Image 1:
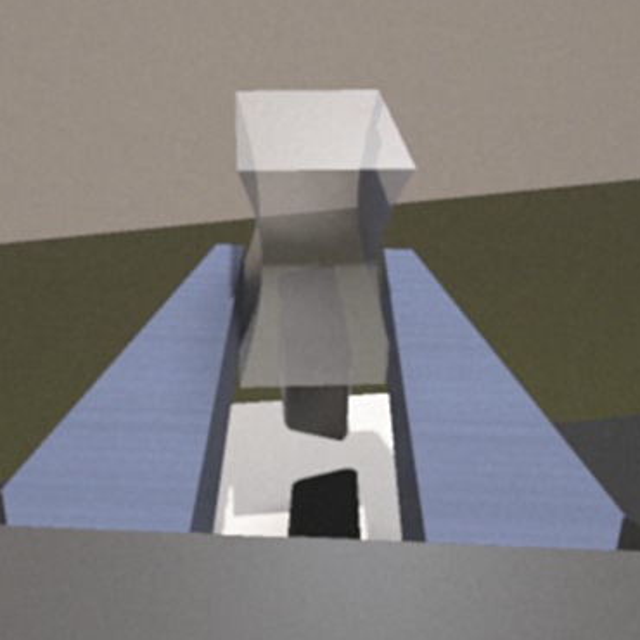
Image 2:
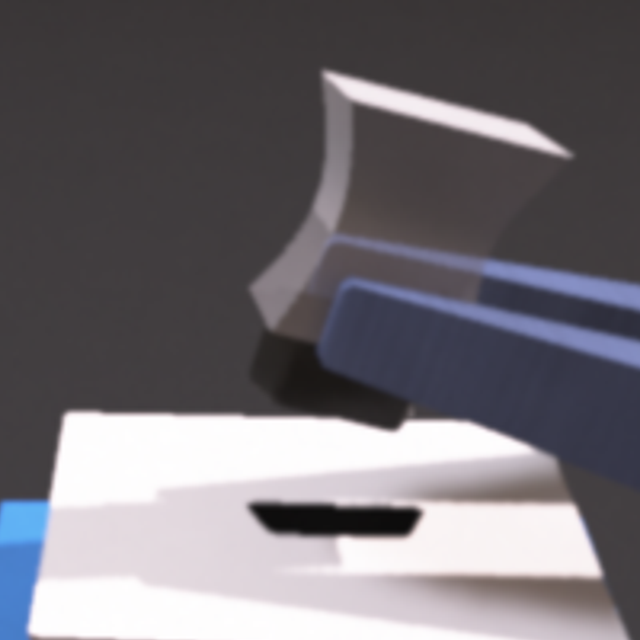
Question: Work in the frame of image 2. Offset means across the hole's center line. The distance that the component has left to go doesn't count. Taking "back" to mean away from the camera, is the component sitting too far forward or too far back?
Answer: too far forward
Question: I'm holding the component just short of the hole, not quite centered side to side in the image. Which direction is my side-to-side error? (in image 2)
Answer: Leftward.
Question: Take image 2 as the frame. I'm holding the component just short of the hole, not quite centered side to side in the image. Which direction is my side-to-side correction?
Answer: Rightward.
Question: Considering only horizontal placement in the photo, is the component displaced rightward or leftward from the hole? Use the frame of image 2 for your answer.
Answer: It's displaced leftward.
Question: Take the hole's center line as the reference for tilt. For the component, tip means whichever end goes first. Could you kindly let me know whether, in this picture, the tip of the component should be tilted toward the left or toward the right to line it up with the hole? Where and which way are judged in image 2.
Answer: The tip should be tilted toward the right.
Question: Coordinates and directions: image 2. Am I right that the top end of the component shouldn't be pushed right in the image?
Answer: Yes
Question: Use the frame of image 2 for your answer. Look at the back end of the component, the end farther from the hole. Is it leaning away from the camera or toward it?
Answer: Away
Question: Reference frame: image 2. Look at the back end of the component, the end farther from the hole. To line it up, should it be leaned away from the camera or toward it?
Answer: Toward it
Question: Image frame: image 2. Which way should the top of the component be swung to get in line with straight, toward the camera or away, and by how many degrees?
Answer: Toward the camera, 8.3°
